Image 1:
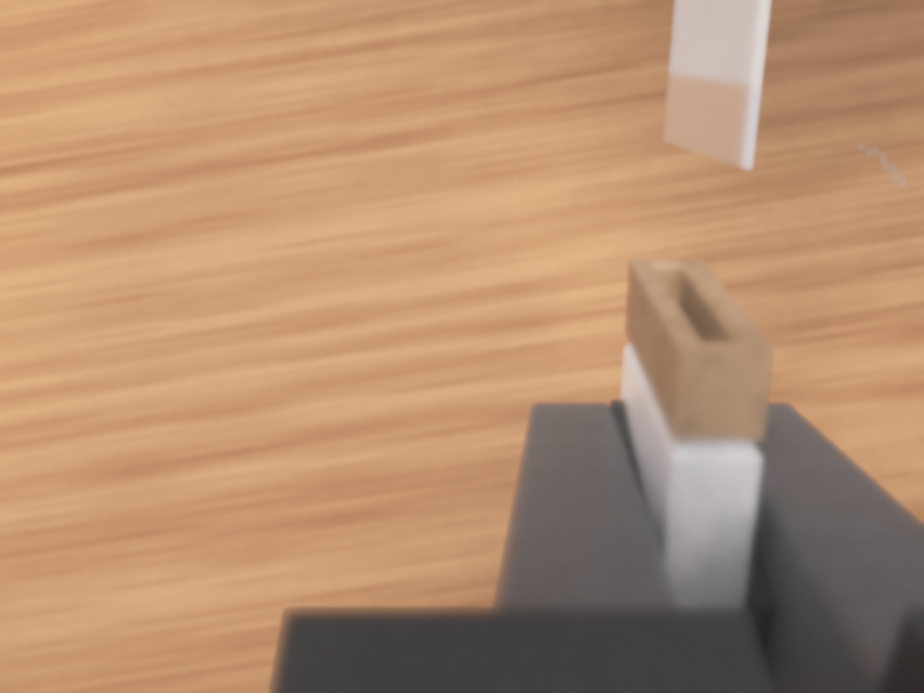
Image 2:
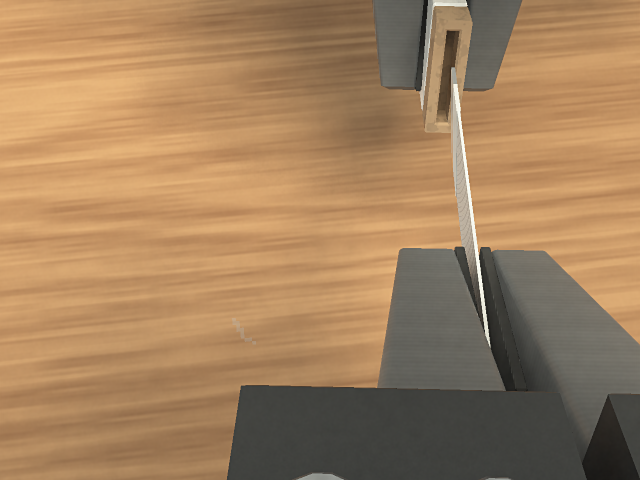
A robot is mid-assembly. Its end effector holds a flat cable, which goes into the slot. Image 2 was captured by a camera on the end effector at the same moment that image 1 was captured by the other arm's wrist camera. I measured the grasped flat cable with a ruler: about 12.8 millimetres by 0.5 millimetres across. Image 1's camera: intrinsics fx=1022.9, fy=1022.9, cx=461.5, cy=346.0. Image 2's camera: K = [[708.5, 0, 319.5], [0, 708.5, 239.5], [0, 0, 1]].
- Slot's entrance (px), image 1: (692, 298)
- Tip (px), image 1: (702, 153)
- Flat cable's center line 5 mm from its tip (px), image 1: (711, 60)
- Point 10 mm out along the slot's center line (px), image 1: (706, 124)
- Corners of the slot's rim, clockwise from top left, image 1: (655, 265), (682, 265), (737, 339), (704, 339)
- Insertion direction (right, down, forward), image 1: [0.00, 0.94, 0.35]
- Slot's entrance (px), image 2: (447, 79)
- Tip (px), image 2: (452, 111)
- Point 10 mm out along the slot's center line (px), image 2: (454, 115)
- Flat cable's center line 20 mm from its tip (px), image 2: (464, 209)
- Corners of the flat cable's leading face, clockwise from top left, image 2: (451, 68), (455, 67), (454, 150), (451, 150)
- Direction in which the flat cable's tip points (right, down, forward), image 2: [0.07, -0.68, 0.73]
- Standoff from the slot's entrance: 8.4 mm
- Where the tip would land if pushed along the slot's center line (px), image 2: (447, 81)
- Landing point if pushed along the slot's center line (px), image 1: (691, 296)
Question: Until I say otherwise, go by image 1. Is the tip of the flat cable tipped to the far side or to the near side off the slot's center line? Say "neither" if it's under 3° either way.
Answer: Near side
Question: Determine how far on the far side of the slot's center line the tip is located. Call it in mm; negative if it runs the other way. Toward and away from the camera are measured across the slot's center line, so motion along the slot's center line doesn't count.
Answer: 0.3
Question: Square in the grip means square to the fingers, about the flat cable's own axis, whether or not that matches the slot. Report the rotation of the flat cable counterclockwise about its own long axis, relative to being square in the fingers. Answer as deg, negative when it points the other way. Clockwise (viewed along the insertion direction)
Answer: 7
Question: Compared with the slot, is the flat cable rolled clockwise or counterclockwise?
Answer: Counterclockwise
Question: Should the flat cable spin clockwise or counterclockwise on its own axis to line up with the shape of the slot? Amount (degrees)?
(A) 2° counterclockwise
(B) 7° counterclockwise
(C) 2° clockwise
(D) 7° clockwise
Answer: D
